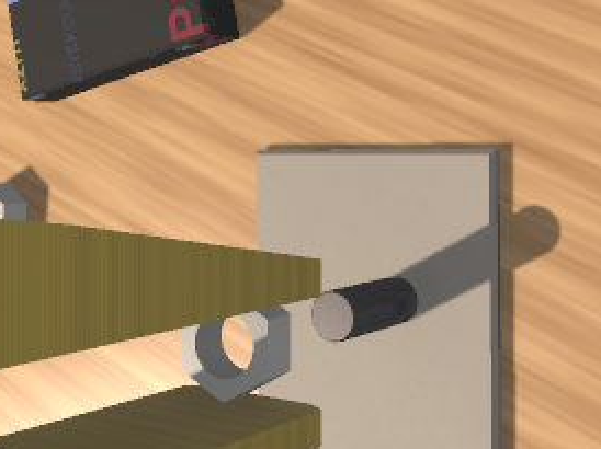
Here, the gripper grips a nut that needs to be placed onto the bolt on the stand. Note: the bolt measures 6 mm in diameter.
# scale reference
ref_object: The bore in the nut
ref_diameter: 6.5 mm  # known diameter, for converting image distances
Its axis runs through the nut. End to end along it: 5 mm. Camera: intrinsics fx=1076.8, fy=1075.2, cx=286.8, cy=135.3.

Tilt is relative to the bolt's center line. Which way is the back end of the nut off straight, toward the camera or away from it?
Toward the camera, by 8°.
